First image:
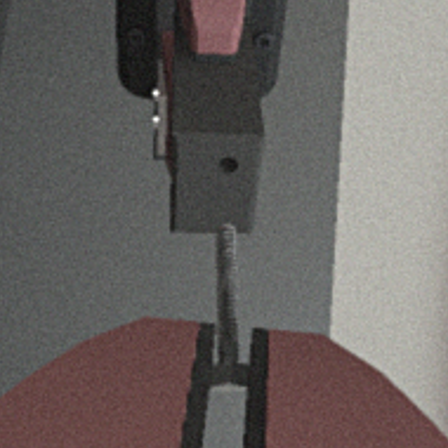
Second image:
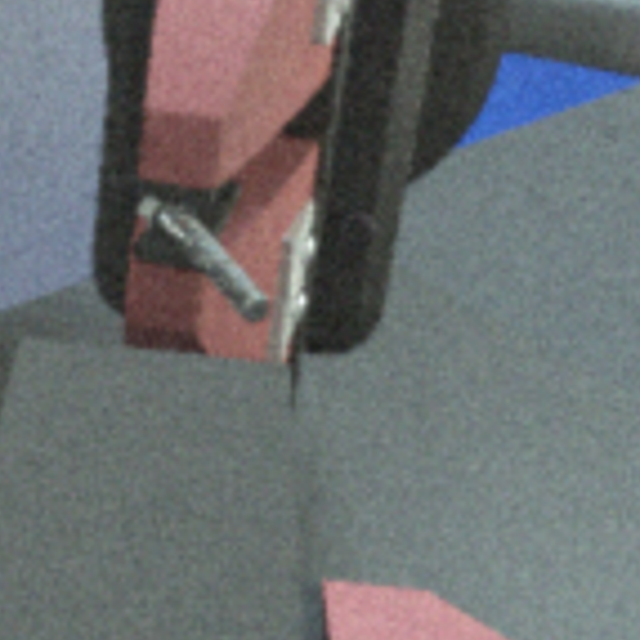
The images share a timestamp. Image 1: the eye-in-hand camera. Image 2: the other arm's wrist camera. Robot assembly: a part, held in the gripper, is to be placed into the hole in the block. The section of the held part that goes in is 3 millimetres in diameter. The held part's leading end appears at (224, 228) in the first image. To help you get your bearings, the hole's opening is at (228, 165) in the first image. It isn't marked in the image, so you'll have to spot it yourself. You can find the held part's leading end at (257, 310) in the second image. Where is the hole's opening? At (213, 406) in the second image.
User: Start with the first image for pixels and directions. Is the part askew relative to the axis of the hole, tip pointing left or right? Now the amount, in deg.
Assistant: Right, 2°

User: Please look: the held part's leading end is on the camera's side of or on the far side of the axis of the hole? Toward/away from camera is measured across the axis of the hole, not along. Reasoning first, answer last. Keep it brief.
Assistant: The first image: tip at (224, 228), hole at (228, 165)
The second image: tip at (257, 310), hole at (213, 406)
Let g be the gap along the axis, d the offset away from the first image's camera, and s the offset to the right in the first image
s ≈ -1.1 mm
In the first image it looks 8.5 mm out along the axis: 0.63 g + 0.78 d + 0.01 s = 8.5
In the second image it looks 3.7 mm across the axis (right is positive): -0.98 d + 0.19 s = 3.7
Solving: g = 18.4 mm, d = -4.0 mm
Answer: Camera's side

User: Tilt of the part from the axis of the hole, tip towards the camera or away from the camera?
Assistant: Towards

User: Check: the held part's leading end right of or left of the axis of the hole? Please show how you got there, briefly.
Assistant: Tip at (224, 228), hole at (228, 165)
Gap along the axis ≈ 18.5 mm
Pushed straight in, it lands at (219, 145)
Its miss has a component of 7.3 px left
Scale that way ≈ 6.42 px/mm
Offset = 7.3 / 6.42 = 1.1 mm
Answer: Left
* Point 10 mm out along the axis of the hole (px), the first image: (231, 207)
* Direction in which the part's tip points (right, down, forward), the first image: [-0.03, -0.92, 0.38]
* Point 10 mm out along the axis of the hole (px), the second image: (215, 340)
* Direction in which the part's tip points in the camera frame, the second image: [0.39, 0.49, -0.78]
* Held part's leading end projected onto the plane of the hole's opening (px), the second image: (259, 427)

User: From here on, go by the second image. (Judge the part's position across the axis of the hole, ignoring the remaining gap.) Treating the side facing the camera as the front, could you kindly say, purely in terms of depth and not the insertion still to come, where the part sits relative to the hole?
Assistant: Behind it

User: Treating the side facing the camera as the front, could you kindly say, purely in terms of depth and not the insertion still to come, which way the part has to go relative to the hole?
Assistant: Toward the front
